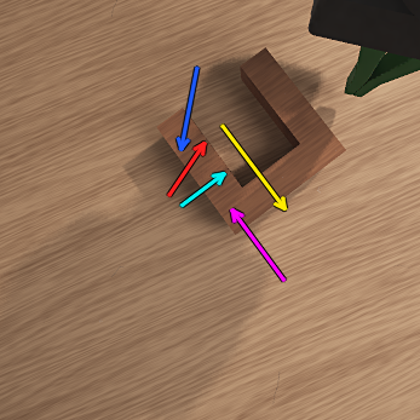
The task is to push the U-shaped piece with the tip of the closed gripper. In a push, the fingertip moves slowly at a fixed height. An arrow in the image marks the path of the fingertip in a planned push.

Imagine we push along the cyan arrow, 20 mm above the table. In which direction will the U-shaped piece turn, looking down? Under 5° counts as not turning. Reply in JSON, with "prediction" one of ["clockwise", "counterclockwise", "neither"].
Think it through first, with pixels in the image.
The push goes from (181, 205) to (223, 173).
In the image, it goes mostly right.
The center of mass is at (257, 149).
The push's line passes through the center of mass.
Pushing right, through the center of mass, slides it with almost no turn.
Answer: {"prediction": "neither"}
